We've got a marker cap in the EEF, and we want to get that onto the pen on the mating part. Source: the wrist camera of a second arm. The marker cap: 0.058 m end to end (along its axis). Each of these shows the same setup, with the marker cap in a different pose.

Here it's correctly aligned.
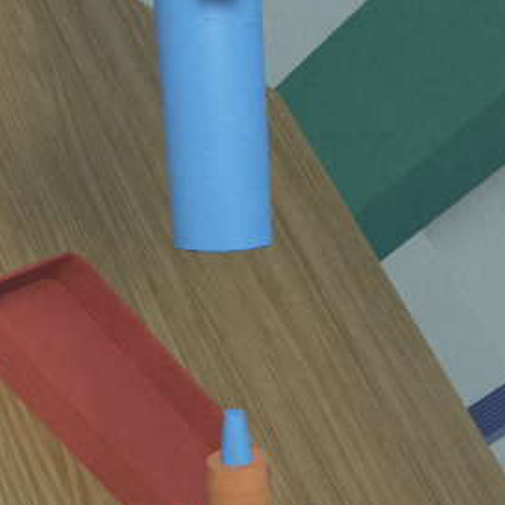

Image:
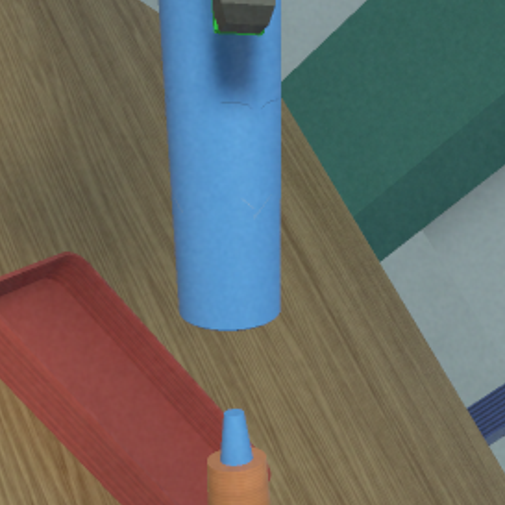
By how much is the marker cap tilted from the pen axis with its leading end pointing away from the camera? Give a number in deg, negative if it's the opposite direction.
10

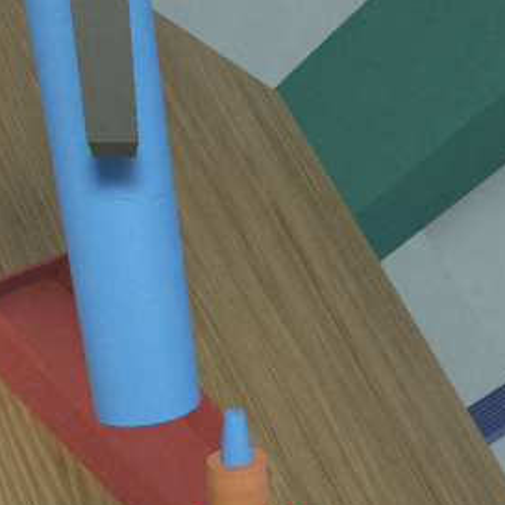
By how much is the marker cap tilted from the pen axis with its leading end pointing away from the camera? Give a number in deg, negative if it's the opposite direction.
0
